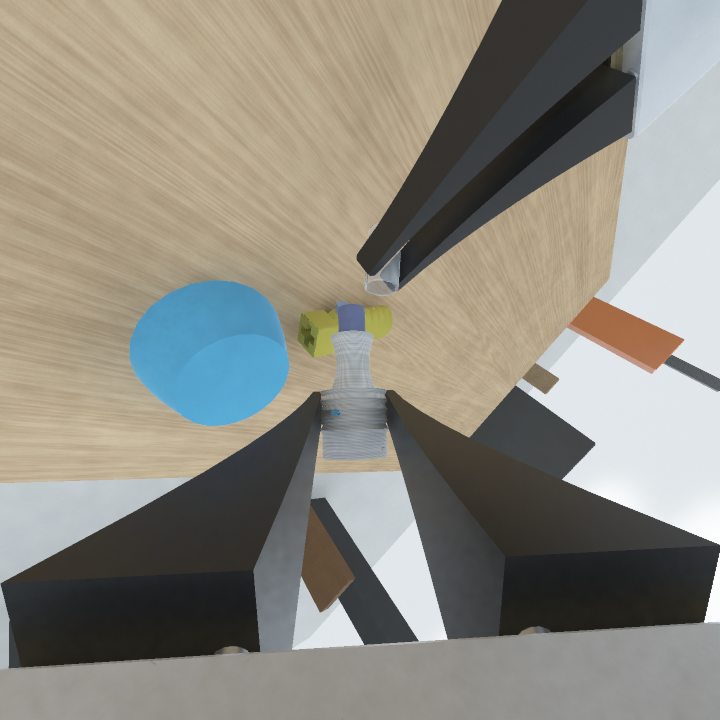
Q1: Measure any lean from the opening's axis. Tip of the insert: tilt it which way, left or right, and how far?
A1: 7° to the right
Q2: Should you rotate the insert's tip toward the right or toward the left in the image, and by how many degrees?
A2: Toward the right, 7°
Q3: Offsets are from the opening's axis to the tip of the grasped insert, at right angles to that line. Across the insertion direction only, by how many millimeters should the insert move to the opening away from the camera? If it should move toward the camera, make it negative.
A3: -3.8 mm
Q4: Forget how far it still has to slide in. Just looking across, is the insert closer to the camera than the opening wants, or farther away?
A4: farther away
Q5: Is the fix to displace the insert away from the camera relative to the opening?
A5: No
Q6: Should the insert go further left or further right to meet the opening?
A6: right
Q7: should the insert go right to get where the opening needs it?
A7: yes
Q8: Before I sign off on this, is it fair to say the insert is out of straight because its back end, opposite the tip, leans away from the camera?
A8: Yes
